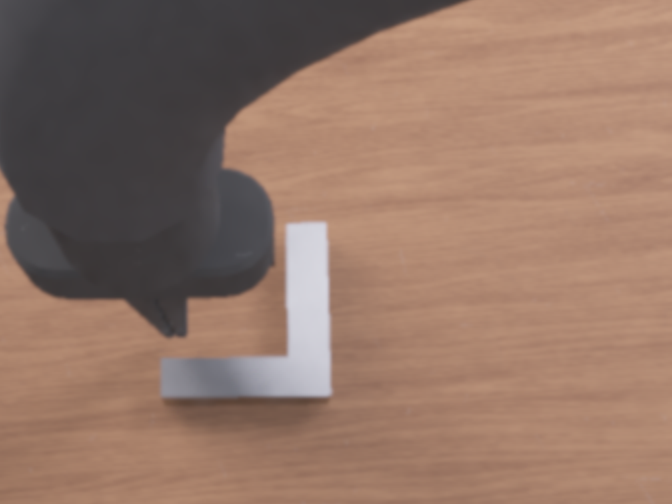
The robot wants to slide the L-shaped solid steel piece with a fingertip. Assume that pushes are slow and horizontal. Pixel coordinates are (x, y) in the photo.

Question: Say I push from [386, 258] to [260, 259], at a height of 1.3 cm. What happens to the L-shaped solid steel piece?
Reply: It slides, and turns counterclockwise by about 30° (seen from above).
